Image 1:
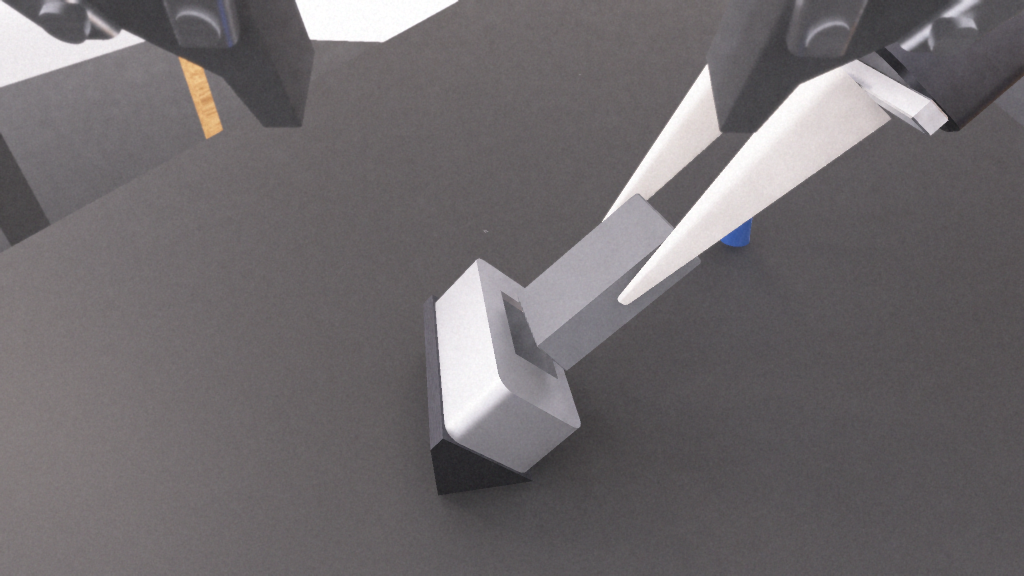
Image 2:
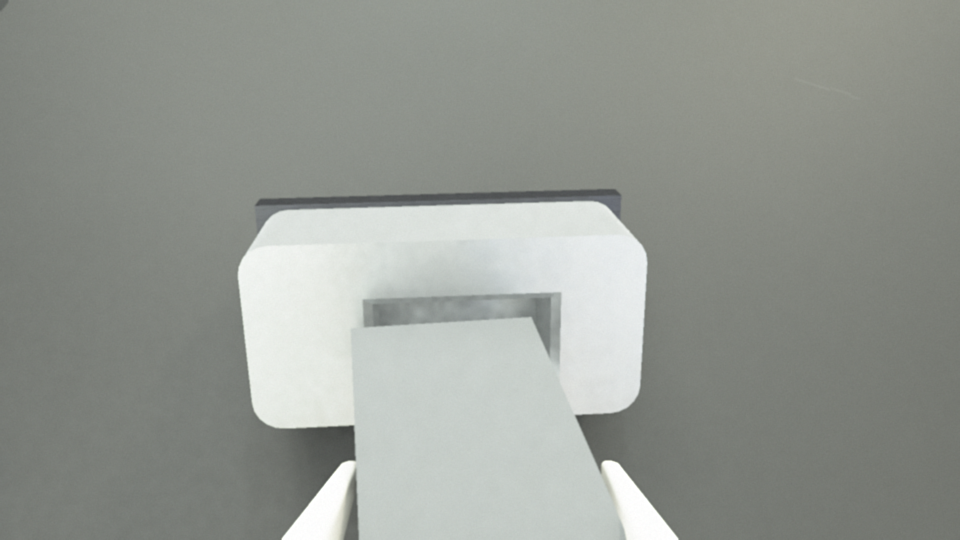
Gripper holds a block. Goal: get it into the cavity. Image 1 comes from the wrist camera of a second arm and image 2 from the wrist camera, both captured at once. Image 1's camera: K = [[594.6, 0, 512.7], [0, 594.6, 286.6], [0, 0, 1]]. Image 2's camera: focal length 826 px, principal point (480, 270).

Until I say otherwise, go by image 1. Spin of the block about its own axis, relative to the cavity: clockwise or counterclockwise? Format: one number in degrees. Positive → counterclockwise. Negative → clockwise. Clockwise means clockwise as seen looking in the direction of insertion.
-1

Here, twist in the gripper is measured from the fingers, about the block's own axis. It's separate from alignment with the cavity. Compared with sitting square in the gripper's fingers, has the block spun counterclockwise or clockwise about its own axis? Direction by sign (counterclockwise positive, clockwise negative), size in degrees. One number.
-1

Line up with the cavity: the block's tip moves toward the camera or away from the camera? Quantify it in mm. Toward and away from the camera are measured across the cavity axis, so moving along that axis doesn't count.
away, 4.0 mm

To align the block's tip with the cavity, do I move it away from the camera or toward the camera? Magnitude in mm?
away, 4.0 mm

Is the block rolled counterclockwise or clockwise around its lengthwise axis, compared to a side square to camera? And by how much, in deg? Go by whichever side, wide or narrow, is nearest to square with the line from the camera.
counterclockwise, 36°

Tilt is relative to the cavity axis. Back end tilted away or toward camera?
away

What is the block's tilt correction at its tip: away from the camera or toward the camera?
The tip needs 8° away from the camera.
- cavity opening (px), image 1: (528, 332)
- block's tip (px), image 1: (539, 332)
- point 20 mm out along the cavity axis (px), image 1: (559, 303)
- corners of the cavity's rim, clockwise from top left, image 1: (504, 295), (536, 316), (554, 374), (518, 352)
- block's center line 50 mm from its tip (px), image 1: (630, 256)
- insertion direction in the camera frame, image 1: [-0.67, 0.66, 0.34]
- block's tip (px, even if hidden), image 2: (442, 359)
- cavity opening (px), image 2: (463, 346)
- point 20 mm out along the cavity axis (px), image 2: (469, 386)
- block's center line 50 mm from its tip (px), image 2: (477, 518)
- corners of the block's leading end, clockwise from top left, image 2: (354, 329), (526, 318), (523, 386), (358, 398)
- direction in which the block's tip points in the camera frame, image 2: [-0.16, -0.43, 0.89]
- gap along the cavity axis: 5.8 mm
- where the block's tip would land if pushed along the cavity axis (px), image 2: (441, 348)
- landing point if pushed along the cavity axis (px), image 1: (530, 340)
